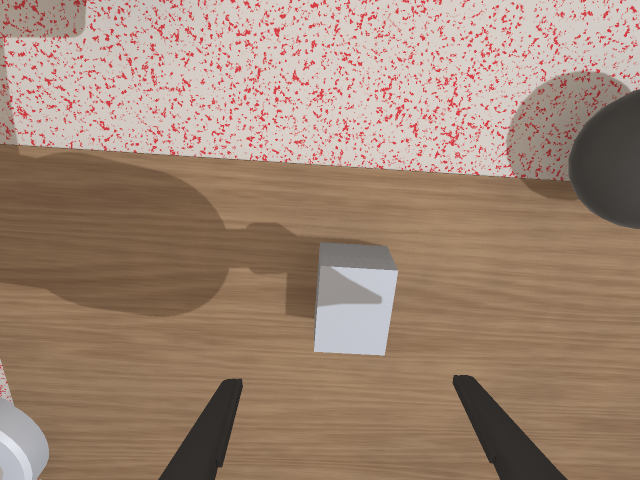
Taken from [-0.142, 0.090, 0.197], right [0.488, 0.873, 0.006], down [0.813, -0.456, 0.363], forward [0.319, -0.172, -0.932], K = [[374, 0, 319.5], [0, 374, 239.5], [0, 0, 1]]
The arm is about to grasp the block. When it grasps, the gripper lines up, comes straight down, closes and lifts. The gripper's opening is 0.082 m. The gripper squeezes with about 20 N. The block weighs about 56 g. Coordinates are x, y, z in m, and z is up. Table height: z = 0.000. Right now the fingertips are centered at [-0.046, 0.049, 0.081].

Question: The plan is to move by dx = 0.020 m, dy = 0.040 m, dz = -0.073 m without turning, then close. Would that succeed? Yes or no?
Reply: No

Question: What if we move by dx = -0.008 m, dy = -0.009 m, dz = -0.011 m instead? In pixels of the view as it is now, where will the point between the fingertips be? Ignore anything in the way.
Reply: [318, 355]

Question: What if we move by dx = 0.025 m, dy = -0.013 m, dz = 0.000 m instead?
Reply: [348, 433]

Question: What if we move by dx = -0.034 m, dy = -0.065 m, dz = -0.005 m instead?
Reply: [165, 377]

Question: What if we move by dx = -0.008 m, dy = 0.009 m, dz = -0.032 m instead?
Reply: [350, 311]
